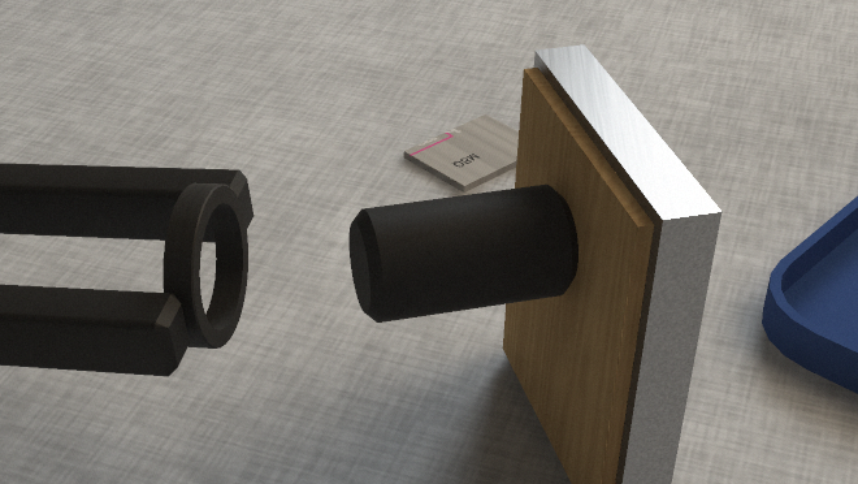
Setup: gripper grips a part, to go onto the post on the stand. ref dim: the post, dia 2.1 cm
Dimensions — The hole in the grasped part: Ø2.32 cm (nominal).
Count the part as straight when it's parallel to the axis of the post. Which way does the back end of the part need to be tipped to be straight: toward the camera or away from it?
The back end needs to be tipped toward the camera.

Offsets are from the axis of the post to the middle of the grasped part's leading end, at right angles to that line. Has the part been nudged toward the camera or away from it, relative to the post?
Away from it

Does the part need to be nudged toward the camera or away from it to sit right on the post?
Toward it

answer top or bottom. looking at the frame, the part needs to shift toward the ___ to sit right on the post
bottom
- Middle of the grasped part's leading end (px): (222, 266)
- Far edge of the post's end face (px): (351, 268)
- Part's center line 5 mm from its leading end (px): (196, 265)
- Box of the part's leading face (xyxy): [192, 184, 248, 348]
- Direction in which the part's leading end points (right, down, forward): [0.97, 0.05, -0.24]
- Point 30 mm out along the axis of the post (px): (195, 290)
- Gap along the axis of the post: 24 mm
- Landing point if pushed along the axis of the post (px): (351, 248)
